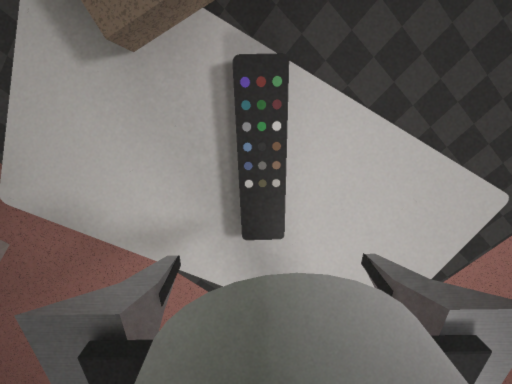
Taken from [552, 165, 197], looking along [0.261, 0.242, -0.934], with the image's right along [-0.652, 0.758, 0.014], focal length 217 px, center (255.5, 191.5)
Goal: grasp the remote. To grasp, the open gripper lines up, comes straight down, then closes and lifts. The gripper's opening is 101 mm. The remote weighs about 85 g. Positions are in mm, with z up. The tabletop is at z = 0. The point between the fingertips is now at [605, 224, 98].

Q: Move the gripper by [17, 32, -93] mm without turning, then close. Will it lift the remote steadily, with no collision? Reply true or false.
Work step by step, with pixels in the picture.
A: Open fingertips: [226, 228] and [325, 227]
Their height above the table: 5 mm
Way in: clear.
The fingers overlap it by 12 mm from their tips.
Width at the pads: 41 mm
Once gripped, the pads press on it head-on.
Weight: about 85 g
Center of mass: [261, 158], 71 mm horizontally from the middle of where it's gripped
The pads can hold that.
Answer: true

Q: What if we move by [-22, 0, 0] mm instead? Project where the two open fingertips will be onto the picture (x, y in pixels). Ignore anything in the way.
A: [203, 234] and [393, 232]

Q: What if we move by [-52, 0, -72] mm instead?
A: [244, 161] and [370, 160]
